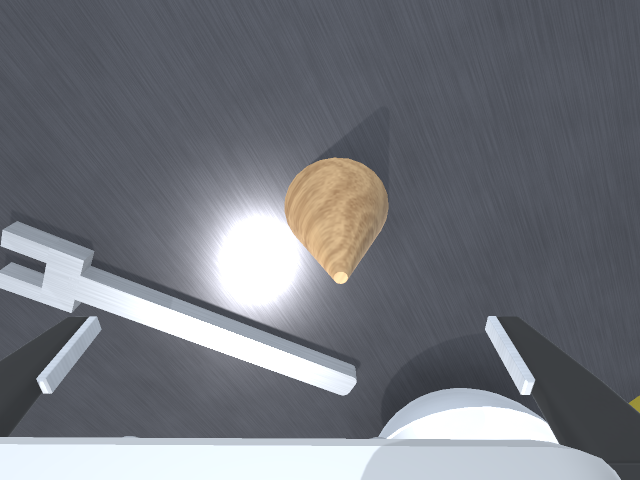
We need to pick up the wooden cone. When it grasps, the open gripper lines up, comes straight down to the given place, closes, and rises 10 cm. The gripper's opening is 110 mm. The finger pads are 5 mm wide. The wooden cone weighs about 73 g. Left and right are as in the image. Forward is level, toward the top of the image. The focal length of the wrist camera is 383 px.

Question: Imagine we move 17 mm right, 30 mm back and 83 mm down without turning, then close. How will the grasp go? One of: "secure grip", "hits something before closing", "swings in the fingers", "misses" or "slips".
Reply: secure grip
